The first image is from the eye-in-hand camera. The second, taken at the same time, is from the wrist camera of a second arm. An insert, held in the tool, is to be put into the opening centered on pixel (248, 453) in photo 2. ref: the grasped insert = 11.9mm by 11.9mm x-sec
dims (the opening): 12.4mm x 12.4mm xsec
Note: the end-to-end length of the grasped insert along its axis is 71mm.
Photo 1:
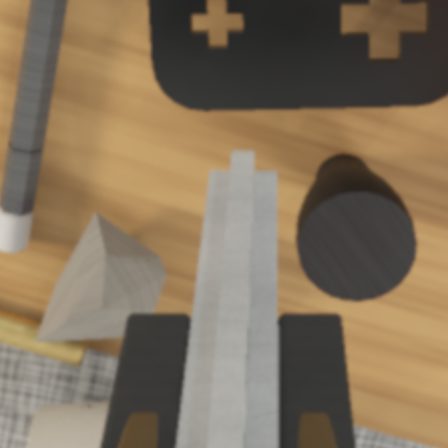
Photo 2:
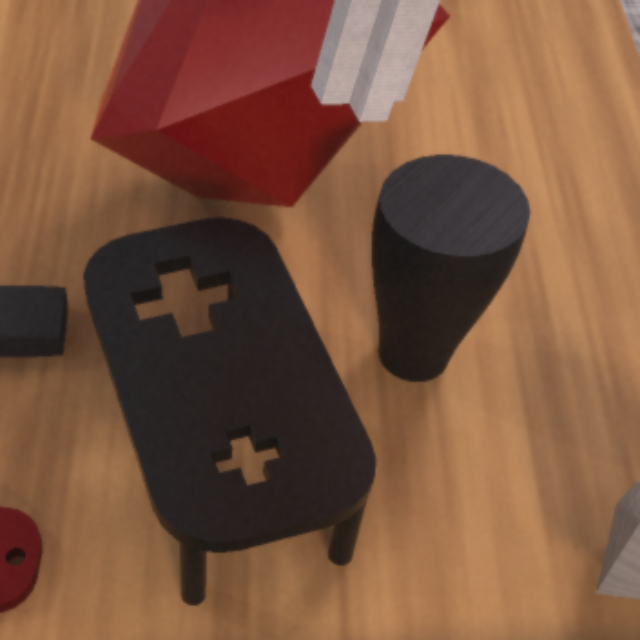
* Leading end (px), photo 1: [243, 178]
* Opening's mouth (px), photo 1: [217, 23]
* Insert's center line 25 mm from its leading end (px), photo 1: [238, 259]
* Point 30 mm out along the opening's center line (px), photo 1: [209, 51]
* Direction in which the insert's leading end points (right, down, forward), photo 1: [0.00, -0.40, 0.91]
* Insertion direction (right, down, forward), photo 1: [0.00, -0.25, 0.97]
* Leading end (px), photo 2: [356, 96]
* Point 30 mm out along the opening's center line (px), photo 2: [255, 346]
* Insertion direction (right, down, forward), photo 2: [0.01, 0.58, 0.82]
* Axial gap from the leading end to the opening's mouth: 67 mm
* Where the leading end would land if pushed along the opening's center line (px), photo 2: [310, 402]
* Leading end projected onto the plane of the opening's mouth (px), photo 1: [250, 81]
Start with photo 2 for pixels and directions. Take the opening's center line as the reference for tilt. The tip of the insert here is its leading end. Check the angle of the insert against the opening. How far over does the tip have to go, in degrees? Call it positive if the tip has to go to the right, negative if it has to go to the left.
+9°
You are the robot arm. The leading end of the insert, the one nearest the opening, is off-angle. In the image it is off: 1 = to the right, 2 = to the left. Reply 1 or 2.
2
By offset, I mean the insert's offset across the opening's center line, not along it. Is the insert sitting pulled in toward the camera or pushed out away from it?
Pushed out away from the camera, 13 mm.
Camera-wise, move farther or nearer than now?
Nearer
